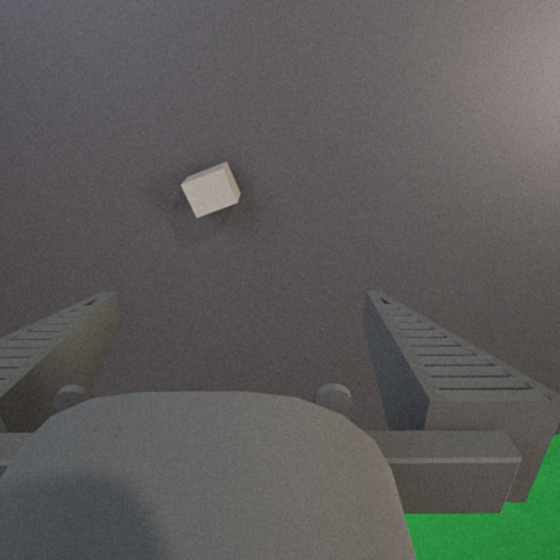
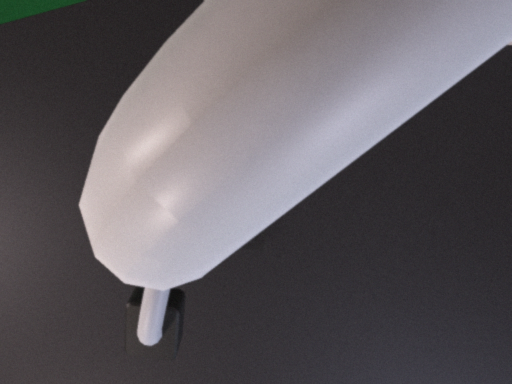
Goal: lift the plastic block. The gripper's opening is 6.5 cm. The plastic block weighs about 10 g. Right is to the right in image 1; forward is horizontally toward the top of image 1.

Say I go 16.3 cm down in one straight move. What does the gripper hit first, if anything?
The plastic block
